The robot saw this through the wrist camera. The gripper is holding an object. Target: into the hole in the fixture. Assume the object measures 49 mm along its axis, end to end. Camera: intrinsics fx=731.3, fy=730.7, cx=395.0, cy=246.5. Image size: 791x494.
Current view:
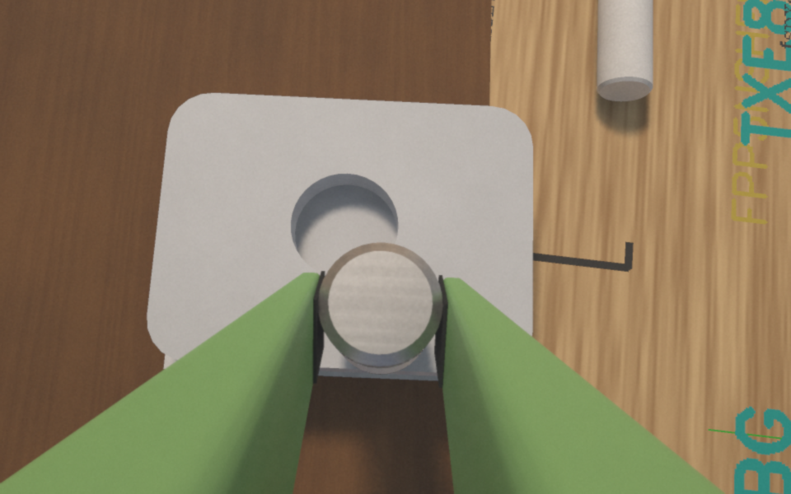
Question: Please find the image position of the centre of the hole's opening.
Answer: (344, 224)
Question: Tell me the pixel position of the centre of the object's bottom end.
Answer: (381, 327)
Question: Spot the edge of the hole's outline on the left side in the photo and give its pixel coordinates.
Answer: (290, 224)
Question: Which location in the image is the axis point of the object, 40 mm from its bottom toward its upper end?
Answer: (380, 308)
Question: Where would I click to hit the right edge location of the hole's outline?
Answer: (398, 225)
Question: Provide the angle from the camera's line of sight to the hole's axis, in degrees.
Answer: 14.0 deg
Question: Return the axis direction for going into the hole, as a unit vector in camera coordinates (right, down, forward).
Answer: [-0.02, 0.21, 0.98]
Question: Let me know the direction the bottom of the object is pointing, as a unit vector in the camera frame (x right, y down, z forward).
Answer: [-0.02, 0.20, 0.98]
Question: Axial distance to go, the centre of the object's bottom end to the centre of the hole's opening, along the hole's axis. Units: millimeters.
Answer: Hard to tell from nearly end-on: about 0 to 14 mm. A look from the side would settle it.
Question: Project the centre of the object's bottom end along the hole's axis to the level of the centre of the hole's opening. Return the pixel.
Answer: (381, 331)
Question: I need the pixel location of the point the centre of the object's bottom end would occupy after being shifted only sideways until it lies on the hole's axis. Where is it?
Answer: (342, 216)
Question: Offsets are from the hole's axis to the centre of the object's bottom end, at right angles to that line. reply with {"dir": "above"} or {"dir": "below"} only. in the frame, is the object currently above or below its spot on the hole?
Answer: {"dir": "below"}
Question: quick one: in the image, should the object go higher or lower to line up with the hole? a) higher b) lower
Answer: a
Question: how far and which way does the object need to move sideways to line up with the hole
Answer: 9.8 mm left
